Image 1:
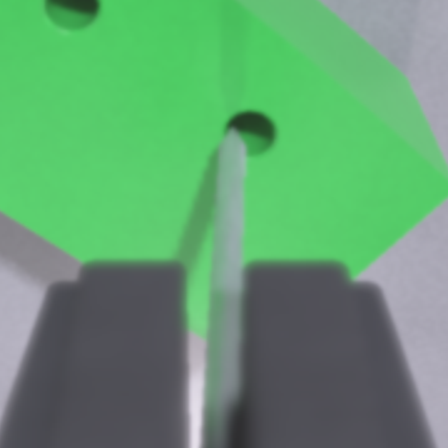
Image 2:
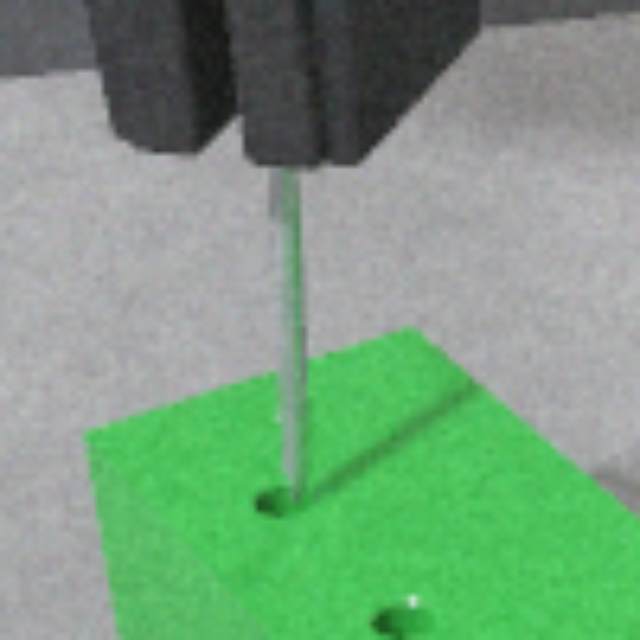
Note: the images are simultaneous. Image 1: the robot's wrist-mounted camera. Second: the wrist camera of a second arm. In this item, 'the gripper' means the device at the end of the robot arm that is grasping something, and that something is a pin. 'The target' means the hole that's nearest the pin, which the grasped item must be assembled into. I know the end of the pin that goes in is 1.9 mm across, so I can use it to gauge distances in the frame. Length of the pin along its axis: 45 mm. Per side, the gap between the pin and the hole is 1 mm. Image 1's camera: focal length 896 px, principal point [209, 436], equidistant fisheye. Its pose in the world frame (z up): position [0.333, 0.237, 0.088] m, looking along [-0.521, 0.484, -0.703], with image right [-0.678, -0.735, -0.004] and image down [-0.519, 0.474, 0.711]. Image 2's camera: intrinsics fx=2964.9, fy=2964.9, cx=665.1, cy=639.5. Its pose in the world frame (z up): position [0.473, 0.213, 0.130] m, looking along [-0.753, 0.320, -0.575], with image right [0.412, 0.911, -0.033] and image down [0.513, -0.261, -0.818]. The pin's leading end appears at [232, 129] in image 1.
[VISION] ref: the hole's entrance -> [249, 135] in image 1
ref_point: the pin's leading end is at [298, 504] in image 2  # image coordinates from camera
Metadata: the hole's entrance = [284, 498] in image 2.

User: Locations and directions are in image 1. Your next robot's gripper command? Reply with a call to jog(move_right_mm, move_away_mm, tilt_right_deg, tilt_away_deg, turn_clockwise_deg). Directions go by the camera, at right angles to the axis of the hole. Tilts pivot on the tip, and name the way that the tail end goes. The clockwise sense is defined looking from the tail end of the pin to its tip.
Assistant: jog(1.3, 0.7, 2, -4, 0)
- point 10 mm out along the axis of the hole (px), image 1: [254, 198]
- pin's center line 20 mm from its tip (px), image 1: [225, 293]
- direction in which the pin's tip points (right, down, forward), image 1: [0.04, -0.76, 0.65]
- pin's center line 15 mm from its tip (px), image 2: [289, 300]
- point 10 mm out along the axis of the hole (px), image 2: [268, 369]
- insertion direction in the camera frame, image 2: [0.03, 0.82, 0.57]
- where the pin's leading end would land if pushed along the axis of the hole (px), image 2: [299, 506]
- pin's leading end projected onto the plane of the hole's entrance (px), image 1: [232, 128]
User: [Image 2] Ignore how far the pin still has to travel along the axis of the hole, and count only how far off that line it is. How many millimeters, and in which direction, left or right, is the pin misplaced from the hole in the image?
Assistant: 0.9 mm, right
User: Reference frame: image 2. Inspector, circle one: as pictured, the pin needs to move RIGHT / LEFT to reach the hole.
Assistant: Left
